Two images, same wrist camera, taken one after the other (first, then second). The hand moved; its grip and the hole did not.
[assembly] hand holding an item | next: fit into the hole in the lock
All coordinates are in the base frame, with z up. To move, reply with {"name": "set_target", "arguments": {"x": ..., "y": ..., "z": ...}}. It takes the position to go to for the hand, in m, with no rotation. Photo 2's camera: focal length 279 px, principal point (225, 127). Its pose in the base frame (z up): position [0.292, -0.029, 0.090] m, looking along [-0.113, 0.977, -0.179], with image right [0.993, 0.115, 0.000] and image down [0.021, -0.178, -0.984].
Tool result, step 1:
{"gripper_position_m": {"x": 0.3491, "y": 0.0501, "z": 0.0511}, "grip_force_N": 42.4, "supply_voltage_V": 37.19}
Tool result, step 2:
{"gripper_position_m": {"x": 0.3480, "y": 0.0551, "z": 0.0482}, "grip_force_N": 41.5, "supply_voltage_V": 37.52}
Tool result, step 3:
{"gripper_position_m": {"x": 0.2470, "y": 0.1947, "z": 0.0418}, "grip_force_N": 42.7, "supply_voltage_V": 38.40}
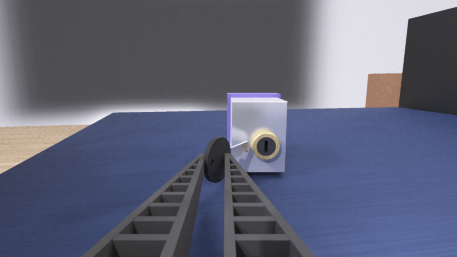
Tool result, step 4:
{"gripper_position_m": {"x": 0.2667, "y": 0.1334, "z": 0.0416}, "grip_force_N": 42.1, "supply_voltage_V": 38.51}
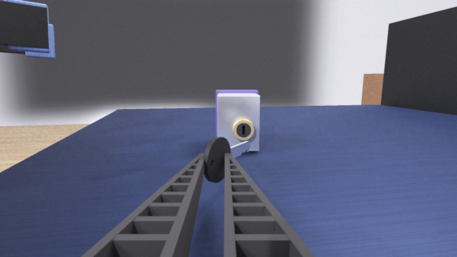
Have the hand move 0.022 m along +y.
{"name": "set_target", "arguments": {"x": 0.2667, "y": 0.1554, "z": 0.0416}}
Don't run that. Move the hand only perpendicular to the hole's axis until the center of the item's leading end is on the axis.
{"name": "set_target", "arguments": {"x": 0.2671, "y": 0.1334, "z": 0.0408}}
